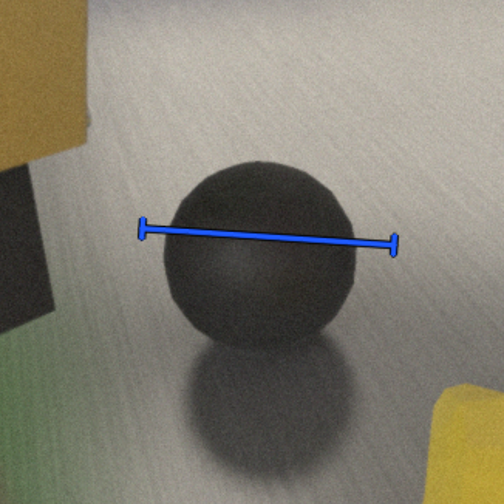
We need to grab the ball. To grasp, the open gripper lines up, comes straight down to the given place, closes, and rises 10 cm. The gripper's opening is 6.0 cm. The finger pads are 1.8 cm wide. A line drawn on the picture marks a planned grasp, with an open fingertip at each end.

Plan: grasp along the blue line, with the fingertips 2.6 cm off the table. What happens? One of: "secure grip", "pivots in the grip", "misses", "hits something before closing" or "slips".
secure grip
